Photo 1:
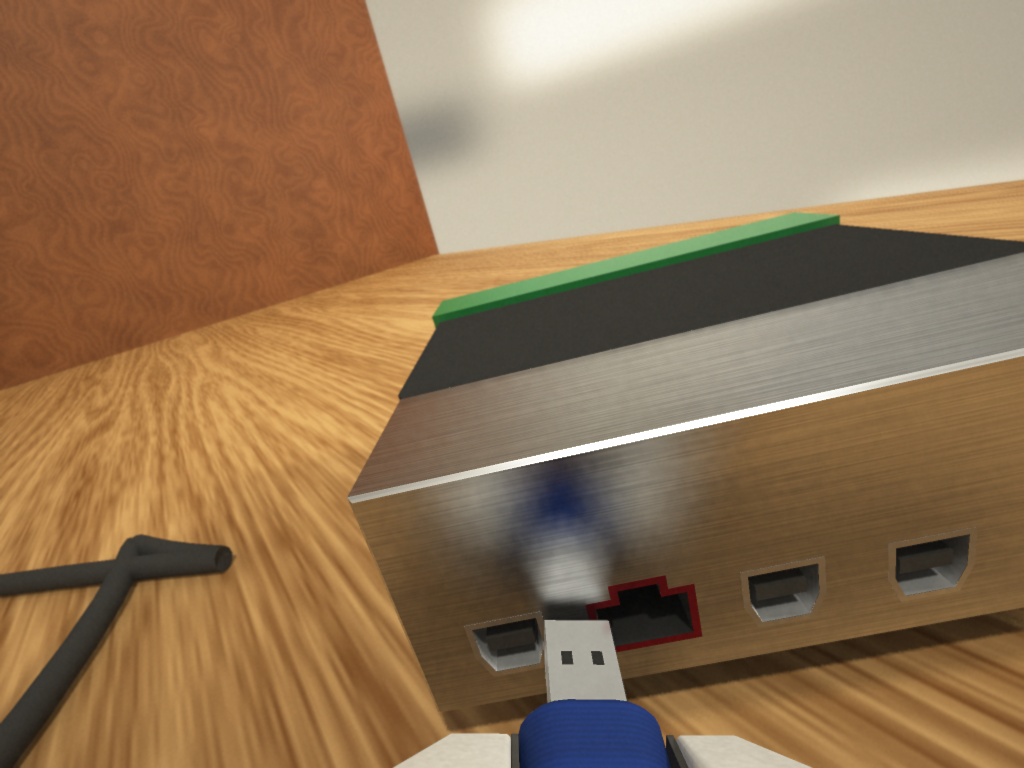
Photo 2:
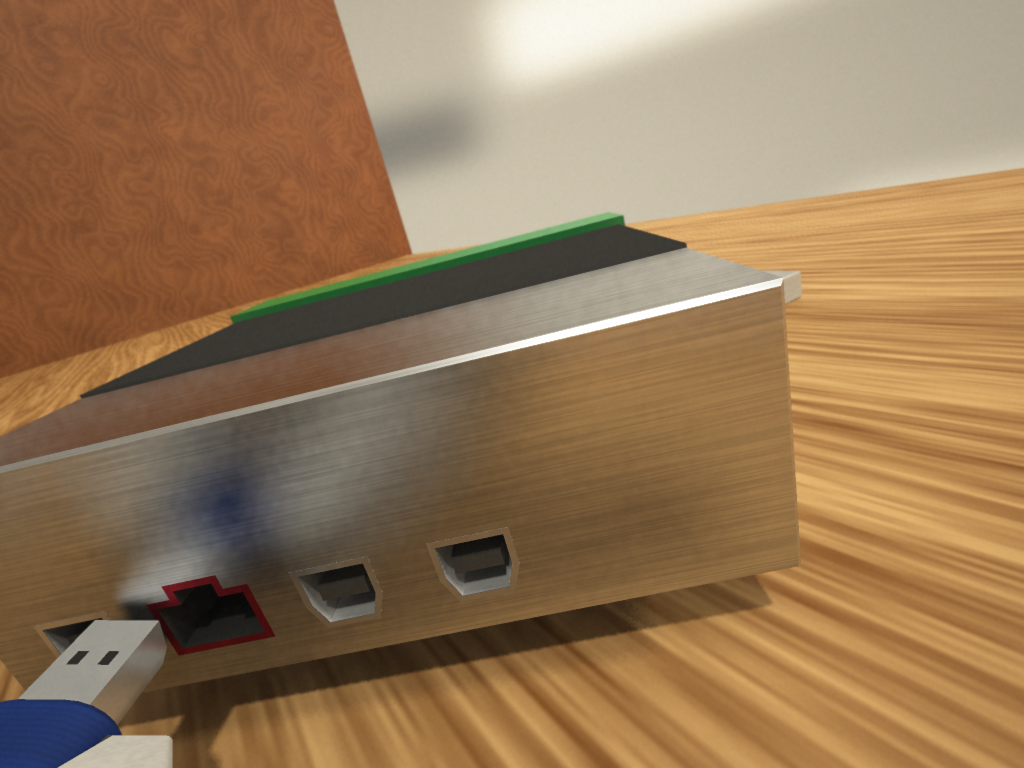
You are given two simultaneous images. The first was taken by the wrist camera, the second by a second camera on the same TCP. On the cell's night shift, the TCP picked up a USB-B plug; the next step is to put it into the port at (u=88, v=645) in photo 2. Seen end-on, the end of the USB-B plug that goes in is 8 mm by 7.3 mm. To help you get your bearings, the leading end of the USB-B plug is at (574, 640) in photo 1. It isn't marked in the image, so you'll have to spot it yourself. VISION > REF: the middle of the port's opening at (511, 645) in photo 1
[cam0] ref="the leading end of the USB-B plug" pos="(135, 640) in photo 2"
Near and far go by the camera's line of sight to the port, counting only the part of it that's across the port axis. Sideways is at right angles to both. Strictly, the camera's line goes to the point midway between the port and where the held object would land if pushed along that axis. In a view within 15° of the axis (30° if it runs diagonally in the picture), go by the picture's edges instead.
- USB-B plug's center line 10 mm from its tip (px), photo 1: (585, 716)
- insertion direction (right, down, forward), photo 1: [0.00, -0.35, 0.94]
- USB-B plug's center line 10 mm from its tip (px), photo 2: (72, 716)
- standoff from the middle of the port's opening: 2 mm
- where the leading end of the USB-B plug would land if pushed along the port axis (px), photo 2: (144, 630)
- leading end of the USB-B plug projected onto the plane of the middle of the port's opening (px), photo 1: (573, 630)

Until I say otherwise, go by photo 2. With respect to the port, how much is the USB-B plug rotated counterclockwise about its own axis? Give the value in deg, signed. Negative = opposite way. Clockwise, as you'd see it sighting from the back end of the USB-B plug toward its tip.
-15

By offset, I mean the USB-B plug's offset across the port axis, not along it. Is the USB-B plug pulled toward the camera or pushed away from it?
pulled
